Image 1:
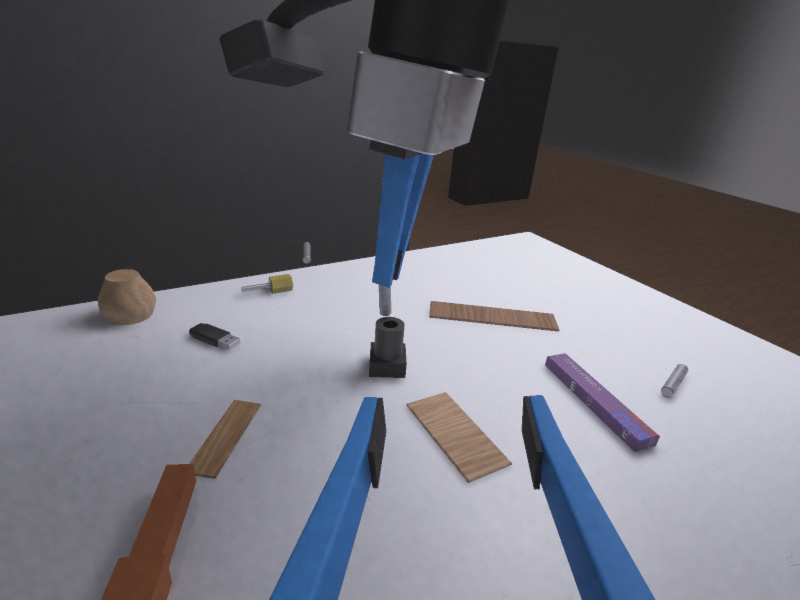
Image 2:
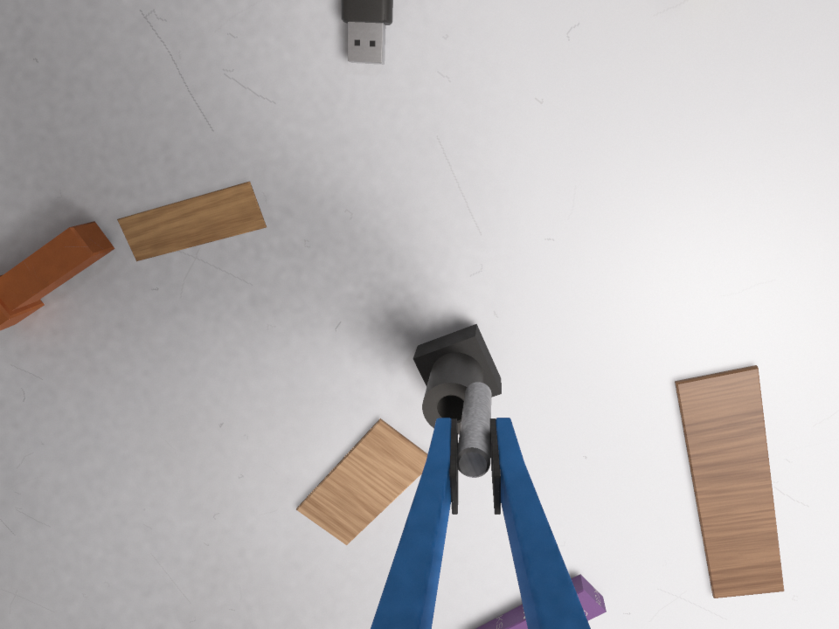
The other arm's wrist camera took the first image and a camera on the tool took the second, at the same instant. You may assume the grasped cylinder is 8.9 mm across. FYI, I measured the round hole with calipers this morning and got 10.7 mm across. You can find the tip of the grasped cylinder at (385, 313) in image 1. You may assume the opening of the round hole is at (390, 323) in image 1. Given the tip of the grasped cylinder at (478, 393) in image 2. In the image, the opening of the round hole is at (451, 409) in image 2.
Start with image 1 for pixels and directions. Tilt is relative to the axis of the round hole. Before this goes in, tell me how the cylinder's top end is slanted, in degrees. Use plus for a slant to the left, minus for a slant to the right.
+4.6°
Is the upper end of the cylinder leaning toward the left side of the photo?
Yes
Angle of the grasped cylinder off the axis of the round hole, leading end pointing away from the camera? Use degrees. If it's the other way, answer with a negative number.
-2.0
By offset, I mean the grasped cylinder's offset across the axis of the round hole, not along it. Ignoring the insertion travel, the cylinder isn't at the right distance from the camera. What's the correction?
Bring it closer to the camera.
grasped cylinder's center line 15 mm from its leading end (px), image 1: (385, 295)
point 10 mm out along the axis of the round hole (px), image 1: (391, 311)
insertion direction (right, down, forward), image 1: [-0.08, 0.88, 0.46]
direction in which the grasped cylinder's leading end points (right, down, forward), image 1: [0.01, 0.90, 0.43]
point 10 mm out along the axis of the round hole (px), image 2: (449, 425)
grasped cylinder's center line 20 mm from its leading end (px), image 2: (476, 420)
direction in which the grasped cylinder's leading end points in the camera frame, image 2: [0.14, -0.27, 0.95]
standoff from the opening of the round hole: 1.5 mm
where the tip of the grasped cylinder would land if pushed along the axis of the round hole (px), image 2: (478, 391)
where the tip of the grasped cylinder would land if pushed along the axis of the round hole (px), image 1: (385, 315)
